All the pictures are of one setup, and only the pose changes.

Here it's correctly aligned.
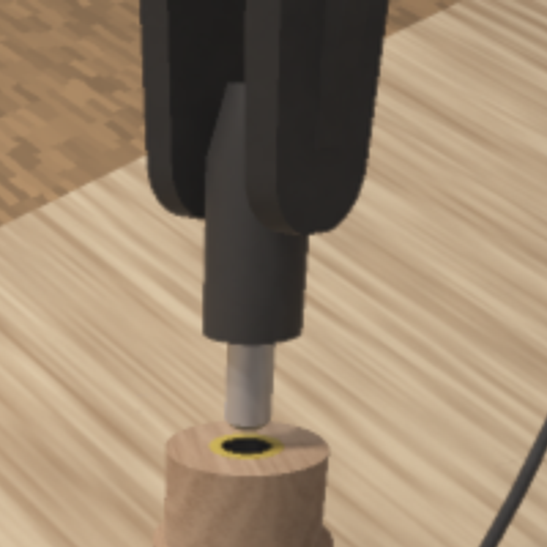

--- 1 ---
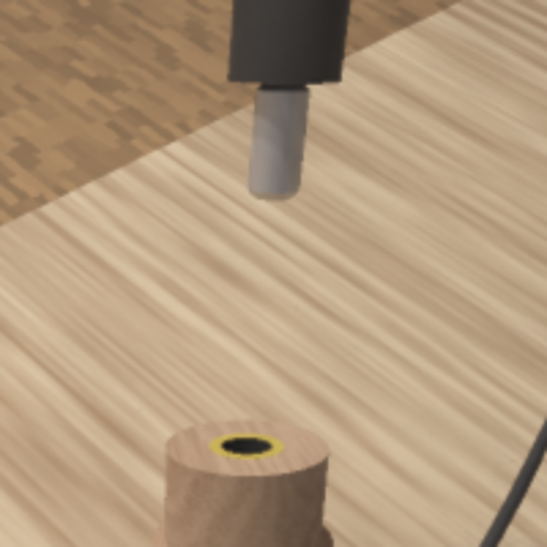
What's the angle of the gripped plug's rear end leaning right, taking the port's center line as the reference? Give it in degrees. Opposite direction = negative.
3
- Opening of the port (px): (246, 446)
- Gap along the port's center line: 27.9 mm

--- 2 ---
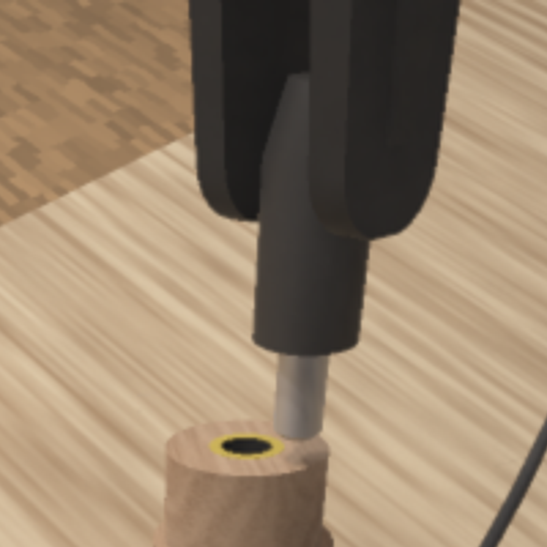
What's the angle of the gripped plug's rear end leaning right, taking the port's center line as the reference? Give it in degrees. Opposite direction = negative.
1
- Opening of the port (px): (246, 446)
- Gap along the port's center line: 3.4 mm

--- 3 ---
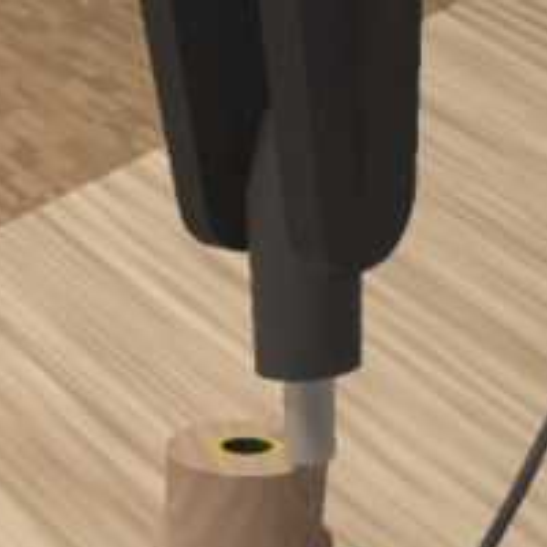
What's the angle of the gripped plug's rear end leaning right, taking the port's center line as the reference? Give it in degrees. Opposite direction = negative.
-6
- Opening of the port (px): (246, 446)
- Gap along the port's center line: 0.9 mm

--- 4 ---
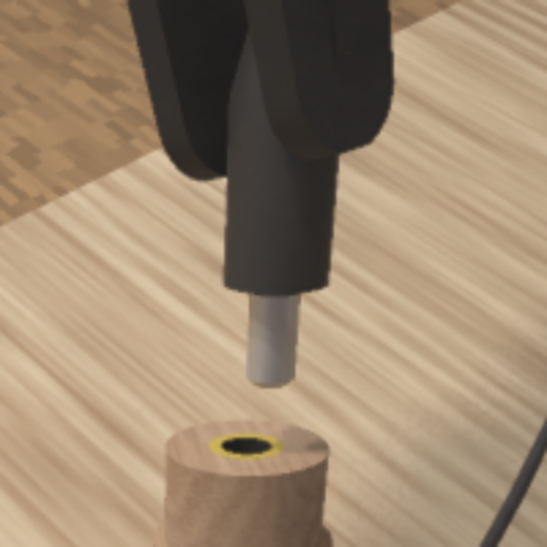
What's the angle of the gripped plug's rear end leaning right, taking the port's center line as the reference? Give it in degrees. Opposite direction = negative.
0
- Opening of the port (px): (246, 446)
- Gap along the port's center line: 8.5 mm

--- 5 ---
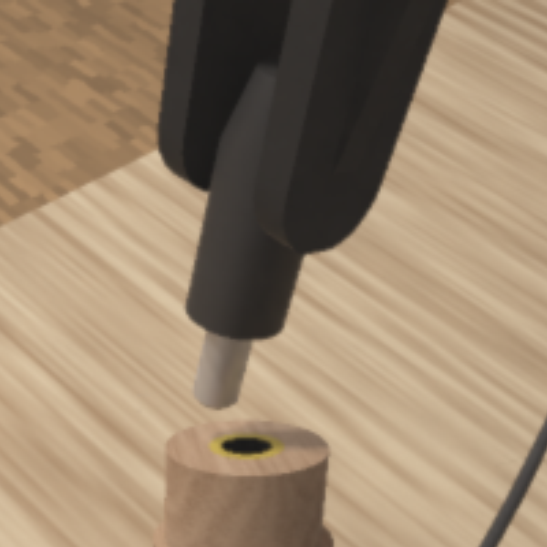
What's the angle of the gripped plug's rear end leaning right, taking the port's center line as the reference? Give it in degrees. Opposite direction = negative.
11
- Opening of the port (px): (246, 446)
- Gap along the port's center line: 5.2 mm

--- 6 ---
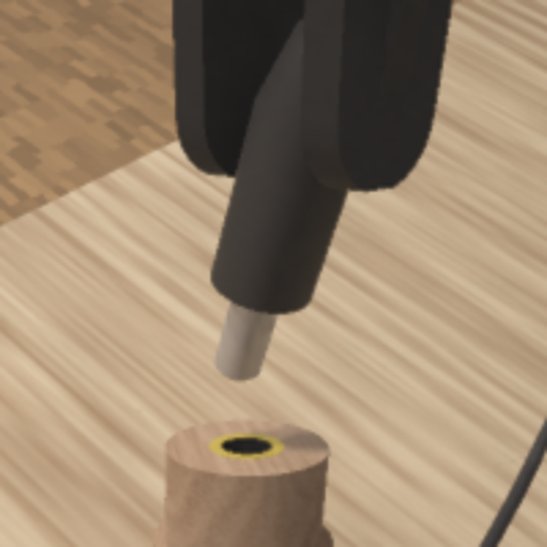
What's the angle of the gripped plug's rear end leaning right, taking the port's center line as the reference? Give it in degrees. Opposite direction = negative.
13
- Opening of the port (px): (246, 446)
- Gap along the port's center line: 9.1 mm

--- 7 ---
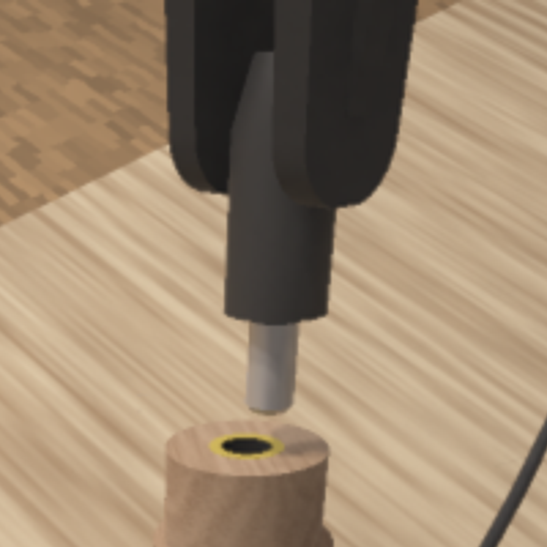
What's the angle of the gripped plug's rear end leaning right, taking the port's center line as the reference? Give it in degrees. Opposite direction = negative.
0
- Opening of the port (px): (246, 446)
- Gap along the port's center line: 5.3 mm
